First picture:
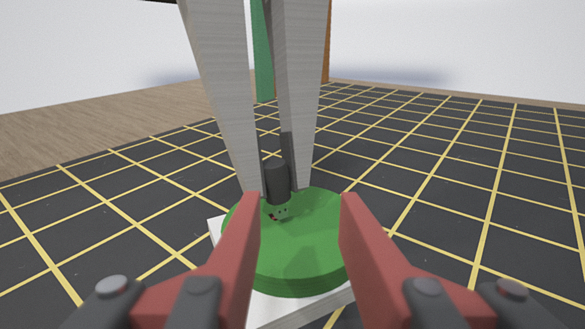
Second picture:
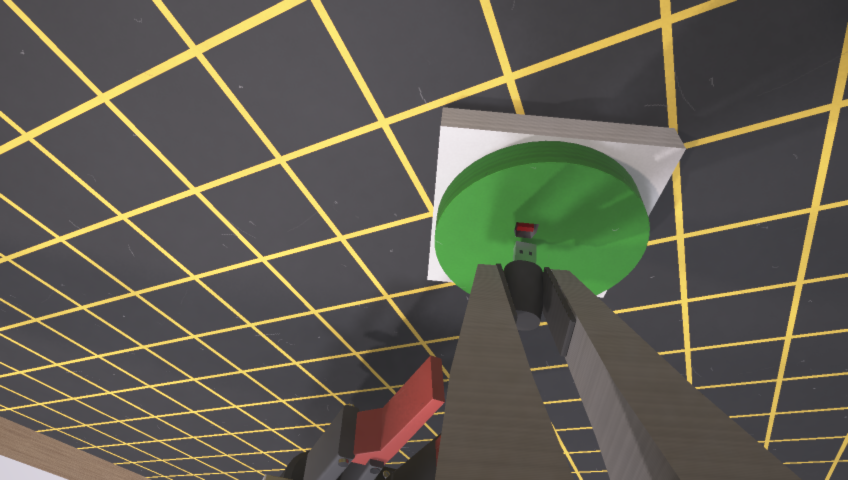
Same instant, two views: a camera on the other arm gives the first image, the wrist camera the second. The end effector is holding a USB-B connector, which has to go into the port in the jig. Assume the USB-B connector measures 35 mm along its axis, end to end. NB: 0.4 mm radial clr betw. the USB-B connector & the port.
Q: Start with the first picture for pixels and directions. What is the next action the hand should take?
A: Tilt the USB-B connector's rear end 5° right and 2° away from the camera, pivoting on its leading end. Shift the USB-B connector 2.6 mm left and 5.3 mm away from the camera. Then push it straight in.
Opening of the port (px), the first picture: (277, 215)
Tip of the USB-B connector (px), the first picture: (281, 215)
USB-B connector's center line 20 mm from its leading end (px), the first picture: (276, 186)
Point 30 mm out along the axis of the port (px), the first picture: (274, 172)
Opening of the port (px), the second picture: (525, 230)
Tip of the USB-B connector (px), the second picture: (524, 248)
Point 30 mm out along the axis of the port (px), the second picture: (531, 290)
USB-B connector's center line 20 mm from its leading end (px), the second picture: (522, 287)
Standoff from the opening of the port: 4.2 mm
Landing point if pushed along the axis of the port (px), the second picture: (523, 240)
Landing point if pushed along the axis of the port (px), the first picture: (281, 221)

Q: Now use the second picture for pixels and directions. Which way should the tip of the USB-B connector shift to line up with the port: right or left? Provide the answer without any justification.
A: Right

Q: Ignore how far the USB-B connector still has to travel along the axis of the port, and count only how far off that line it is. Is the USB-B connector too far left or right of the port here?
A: left

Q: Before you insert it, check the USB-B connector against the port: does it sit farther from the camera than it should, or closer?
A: Farther

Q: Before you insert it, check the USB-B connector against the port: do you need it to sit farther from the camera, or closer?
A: Closer
